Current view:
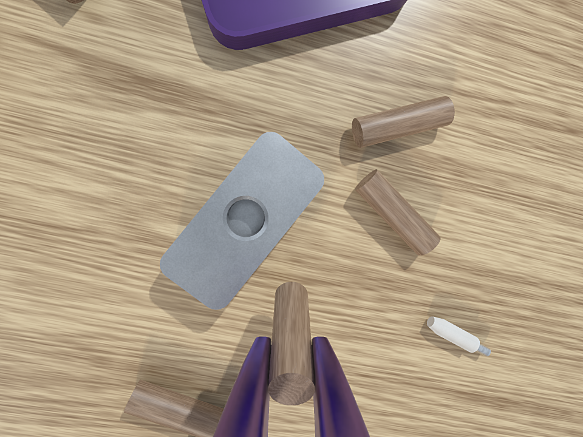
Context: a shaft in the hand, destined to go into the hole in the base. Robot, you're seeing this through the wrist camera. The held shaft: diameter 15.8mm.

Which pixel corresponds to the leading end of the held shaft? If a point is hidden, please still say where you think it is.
[291, 295]
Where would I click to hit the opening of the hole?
[245, 218]
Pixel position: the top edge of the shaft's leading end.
[291, 281]
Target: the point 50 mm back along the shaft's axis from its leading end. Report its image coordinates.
[291, 387]
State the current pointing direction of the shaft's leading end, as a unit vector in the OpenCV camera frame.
[0.00, -0.41, 0.91]
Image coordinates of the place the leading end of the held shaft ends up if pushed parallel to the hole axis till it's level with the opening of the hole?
[290, 293]
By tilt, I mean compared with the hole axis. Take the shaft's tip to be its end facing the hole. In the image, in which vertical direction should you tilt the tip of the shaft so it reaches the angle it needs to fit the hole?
Down
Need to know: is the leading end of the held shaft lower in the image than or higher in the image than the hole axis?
lower
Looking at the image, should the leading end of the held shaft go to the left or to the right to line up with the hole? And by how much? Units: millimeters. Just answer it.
left, 21 mm
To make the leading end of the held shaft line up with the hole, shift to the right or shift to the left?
left
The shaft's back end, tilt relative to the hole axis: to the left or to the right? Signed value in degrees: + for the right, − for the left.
-6
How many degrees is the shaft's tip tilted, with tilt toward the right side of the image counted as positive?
6°
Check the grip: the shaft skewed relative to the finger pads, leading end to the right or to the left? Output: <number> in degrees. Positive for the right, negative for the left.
0
